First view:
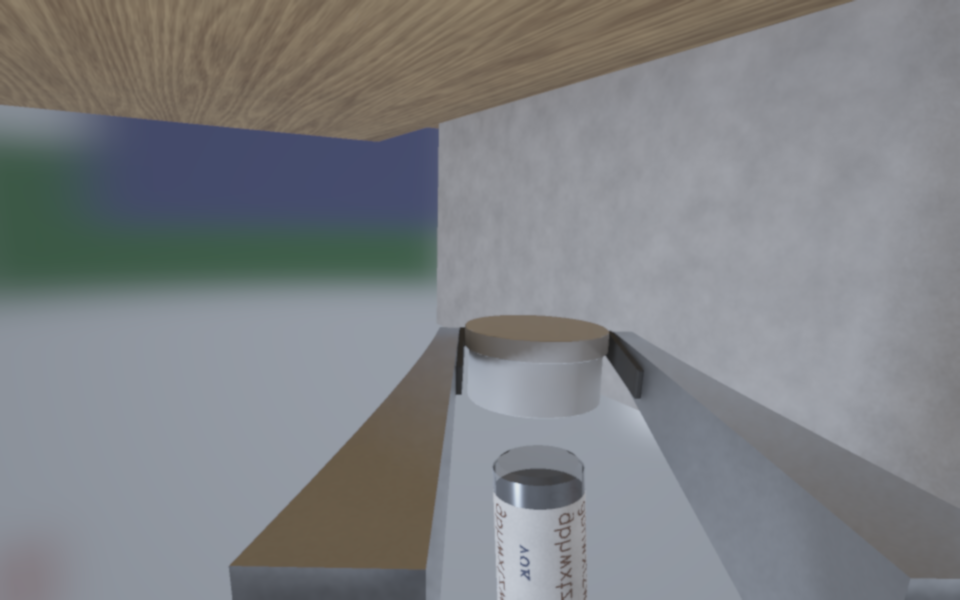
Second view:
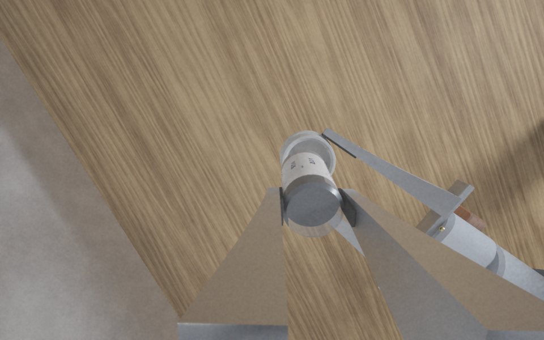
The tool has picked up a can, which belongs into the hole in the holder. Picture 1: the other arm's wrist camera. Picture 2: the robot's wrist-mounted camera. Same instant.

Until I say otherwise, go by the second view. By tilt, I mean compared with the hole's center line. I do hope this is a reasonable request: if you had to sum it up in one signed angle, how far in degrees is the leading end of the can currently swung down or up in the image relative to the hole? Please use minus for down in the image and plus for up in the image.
+4.6°
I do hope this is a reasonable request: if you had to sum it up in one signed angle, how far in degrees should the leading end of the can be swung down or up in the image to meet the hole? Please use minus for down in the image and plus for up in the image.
-4.6°
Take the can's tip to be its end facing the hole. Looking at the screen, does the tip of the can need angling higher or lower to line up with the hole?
Lower
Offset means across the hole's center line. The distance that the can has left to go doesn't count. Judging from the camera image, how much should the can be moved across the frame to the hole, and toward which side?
7.0 mm toward the right
